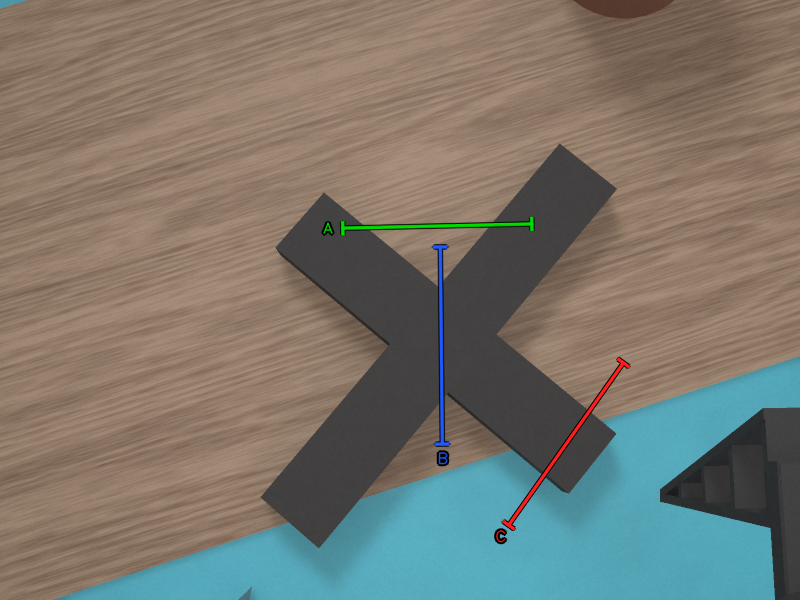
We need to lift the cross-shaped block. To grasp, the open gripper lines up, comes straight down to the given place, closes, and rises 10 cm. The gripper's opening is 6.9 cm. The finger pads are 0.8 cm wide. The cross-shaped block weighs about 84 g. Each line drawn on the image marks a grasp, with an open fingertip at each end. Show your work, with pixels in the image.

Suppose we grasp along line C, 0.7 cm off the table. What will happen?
Open fingertips: (508, 525) and (623, 362)
Way in: clear.
The fingers overlap it by 0.6 cm from their tips.
Width at the pads: 2.5 cm
Once gripped, the pads press on it head-on.
Weight: about 84 g
Center of mass: (442, 341), 5.5 cm horizontally from the middle of where it's gripped
The pads can hold that.
Answer: It's held firmly, and lifts cleanly.
